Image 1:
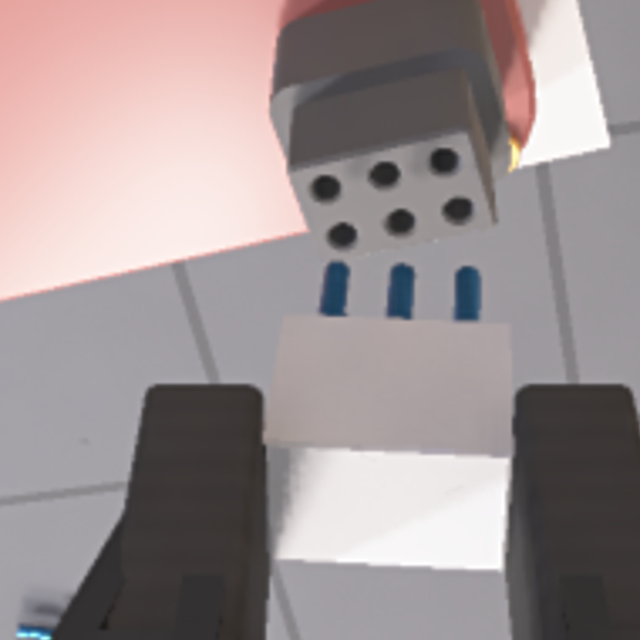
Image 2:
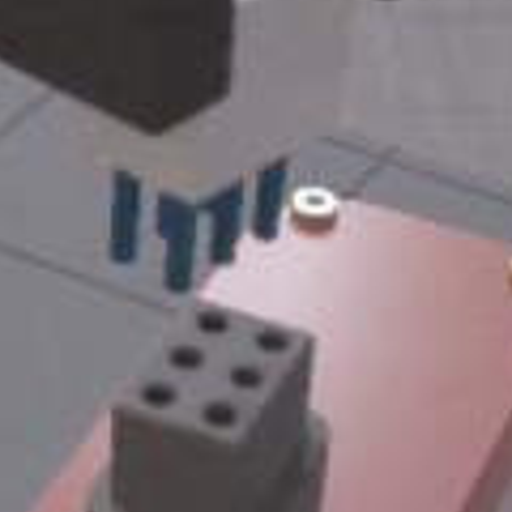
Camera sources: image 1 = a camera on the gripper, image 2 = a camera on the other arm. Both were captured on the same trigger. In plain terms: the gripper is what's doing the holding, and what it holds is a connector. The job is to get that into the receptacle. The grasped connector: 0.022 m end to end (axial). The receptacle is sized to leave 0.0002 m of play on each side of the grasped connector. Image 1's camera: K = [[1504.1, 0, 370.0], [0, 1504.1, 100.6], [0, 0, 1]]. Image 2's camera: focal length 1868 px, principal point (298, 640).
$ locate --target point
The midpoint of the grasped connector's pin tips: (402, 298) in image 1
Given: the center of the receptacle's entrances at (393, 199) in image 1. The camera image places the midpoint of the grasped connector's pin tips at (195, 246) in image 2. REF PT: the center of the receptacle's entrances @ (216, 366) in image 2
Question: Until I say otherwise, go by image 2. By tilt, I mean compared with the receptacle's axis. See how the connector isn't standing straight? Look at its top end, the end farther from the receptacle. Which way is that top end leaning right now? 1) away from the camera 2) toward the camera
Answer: 1
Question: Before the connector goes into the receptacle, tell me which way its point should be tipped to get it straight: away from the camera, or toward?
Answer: Away
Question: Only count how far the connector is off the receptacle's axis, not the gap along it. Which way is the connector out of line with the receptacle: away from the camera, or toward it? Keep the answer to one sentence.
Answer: It is out of line away from the camera.
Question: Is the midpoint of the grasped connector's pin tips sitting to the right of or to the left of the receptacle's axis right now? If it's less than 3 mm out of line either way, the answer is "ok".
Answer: ok
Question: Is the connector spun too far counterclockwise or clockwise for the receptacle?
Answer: Clockwise
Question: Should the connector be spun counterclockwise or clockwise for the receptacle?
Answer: Counterclockwise
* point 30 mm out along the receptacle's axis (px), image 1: (399, 462)
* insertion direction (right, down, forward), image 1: [0.00, -0.53, 0.85]
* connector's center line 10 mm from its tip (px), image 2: (206, 120)
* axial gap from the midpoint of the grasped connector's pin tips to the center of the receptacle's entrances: 10 mm
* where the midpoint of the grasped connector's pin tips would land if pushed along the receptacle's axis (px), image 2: (189, 357)
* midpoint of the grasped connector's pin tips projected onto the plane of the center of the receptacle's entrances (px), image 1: (399, 221)
